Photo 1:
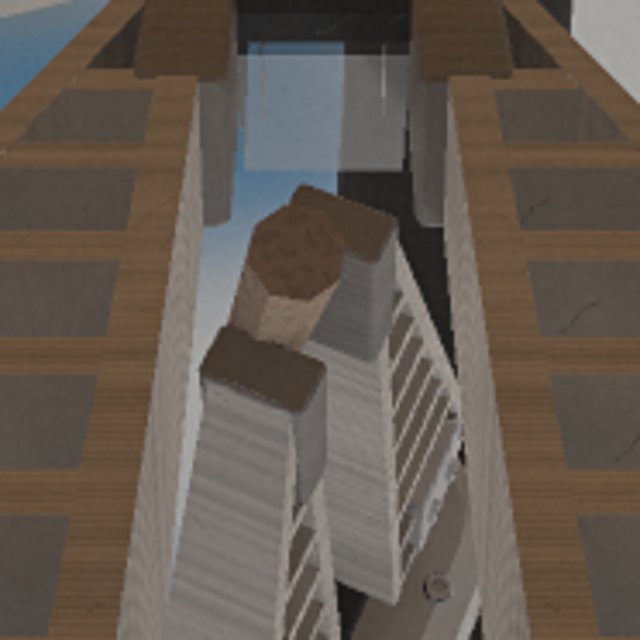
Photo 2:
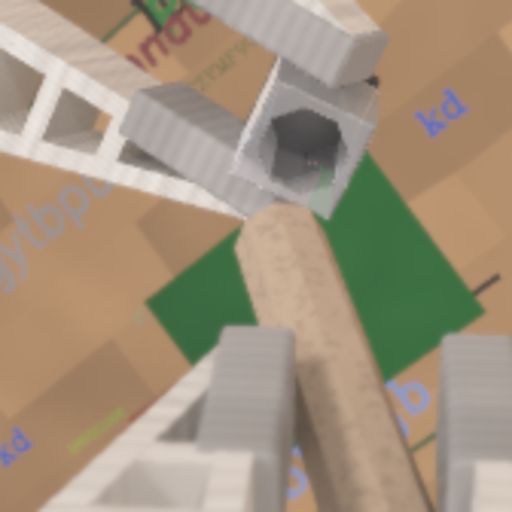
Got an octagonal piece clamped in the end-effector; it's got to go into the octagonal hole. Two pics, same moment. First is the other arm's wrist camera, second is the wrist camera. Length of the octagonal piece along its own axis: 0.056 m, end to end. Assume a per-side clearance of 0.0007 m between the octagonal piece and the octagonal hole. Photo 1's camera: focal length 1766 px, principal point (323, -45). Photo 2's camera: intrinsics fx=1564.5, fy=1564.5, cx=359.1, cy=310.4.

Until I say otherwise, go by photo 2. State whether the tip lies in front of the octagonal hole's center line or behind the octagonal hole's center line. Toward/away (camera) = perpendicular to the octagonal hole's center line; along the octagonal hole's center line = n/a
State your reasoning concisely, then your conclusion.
Photo 2: tip at (279, 239), octagonal hole at (302, 151)
Photo 1: tip at (297, 252), octagonal hole at (323, 109)
Let g be the gap along the axis, d the offset away from photo 2's camera, and s the offset to the right in photo 2
s ≈ -0.9 mm
In photo 2 it looks 10.3 mm out along the axis: 0.33 g + 0.94 d + 0.01 s = 10.3
In photo 1 it looks 14.5 mm out along the axis: 0.59 g - 0.21 d - 0.78 s = 14.5
Solving: g = 24.3 mm, d = 2.5 mm
=> behind

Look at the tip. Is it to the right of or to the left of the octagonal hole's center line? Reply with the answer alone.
left

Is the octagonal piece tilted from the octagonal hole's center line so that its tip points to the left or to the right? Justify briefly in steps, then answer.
Tip at (279, 239)
30 mm back along its center line: (341, 412)
If it were straight, that would be at (258, 356)
The difference has a component of 92.9 px to the right
At about 10.19 px/mm, that's 92.9 / 10.19 = 9.1 mm
Its back end leans asin(9.1 / 30) = 18° that way, so its tip points to the left
=> left

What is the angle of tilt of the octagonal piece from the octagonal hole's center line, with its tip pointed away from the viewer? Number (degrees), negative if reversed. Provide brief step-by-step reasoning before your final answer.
Tip at (279, 239)
30 mm back along its center line: (341, 412)
If it were straight, that would be at (258, 356)
The difference has a component of 49.8 px away from the viewer
At about 9.06 px/mm, that's 49.8 / 9.06 = 5.5 mm
Its back end leans asin(5.5 / 30) = 11° that way, so its tip points toward the viewer
=> -11
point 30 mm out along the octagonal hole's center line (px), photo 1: (323, 280)
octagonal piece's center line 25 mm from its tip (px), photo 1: (279, 297)
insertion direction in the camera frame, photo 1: [0.00, -0.66, -0.75]
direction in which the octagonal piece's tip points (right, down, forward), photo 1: [0.10, -0.36, -0.93]
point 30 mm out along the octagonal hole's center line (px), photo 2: (287, 239)
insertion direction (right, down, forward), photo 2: [0.02, -0.42, 0.91]
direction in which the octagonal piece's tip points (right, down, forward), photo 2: [-0.24, -0.61, 0.76]
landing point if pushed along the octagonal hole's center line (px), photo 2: (292, 168)
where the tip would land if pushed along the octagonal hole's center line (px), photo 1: (294, 111)

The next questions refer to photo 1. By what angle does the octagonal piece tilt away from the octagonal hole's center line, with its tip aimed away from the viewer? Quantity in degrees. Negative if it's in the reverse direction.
-20

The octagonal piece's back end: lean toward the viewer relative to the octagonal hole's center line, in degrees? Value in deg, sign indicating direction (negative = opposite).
-20
